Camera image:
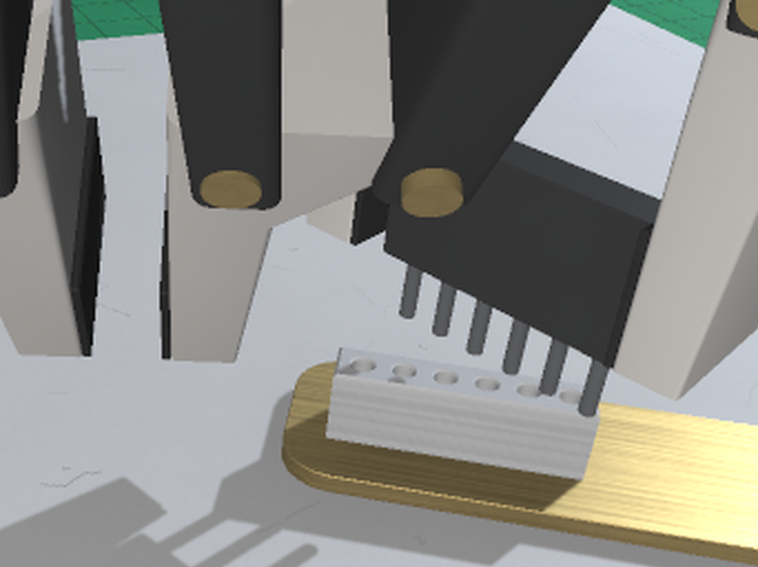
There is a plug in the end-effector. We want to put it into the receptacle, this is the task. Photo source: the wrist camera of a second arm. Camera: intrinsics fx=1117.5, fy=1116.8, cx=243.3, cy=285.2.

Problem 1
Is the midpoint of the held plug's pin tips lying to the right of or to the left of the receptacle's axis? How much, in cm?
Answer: 0.26 cm right

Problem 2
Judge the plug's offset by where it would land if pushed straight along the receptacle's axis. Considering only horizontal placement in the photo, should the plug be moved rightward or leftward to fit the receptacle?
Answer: It should be moved leftward.

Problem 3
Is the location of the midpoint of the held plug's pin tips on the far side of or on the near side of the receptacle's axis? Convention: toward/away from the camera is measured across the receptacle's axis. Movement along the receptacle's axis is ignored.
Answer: near side

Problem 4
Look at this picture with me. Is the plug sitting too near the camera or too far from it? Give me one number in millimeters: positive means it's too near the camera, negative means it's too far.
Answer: +1.1 mm

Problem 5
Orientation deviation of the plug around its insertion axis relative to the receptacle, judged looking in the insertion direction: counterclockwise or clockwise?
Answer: clockwise

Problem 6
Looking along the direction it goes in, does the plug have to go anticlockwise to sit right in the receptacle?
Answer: Yes

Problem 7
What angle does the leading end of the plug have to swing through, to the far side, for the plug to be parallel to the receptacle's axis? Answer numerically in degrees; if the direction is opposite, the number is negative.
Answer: -1

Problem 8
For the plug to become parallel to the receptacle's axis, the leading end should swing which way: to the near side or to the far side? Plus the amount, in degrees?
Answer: 1 degree to the near side

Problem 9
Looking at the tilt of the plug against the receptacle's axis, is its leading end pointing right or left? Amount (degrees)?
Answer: 1 degree left

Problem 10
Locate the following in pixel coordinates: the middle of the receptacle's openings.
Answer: [465, 379]

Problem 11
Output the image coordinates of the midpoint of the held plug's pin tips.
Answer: [492, 360]

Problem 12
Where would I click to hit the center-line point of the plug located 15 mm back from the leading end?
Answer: [517, 253]

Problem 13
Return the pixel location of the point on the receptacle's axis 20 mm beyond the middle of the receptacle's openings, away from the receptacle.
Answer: [494, 237]

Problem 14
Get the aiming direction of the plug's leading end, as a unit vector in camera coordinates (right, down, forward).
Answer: [-0.07, 0.84, 0.55]

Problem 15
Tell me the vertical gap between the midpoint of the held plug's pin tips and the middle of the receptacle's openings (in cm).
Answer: 0.44

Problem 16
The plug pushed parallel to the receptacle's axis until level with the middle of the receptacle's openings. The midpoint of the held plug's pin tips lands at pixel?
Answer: [485, 389]

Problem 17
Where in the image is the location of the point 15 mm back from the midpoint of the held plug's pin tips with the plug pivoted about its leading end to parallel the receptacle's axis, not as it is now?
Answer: [515, 251]

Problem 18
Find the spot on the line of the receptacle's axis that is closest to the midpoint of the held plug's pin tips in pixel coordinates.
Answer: [471, 350]
